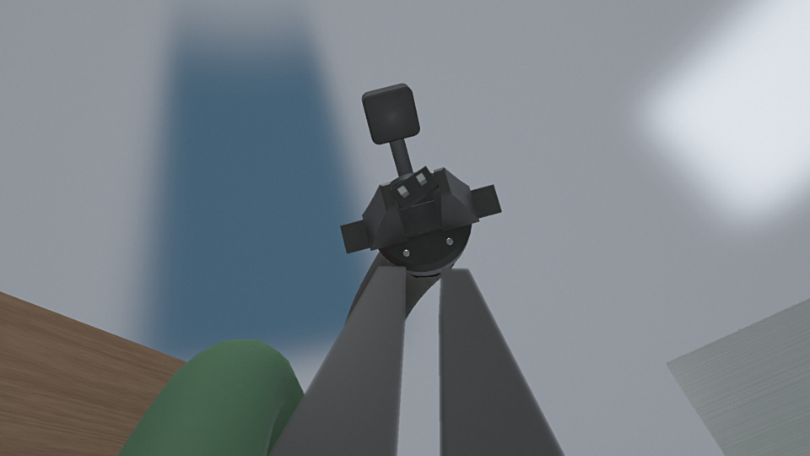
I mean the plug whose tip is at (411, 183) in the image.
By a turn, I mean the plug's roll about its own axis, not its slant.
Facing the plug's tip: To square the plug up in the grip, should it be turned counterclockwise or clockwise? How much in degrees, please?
clockwise, 18.6°
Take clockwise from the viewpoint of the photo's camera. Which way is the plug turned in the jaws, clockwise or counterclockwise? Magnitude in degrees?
counterclockwise, 18.6°
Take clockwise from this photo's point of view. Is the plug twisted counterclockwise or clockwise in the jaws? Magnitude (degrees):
counterclockwise, 18.6°
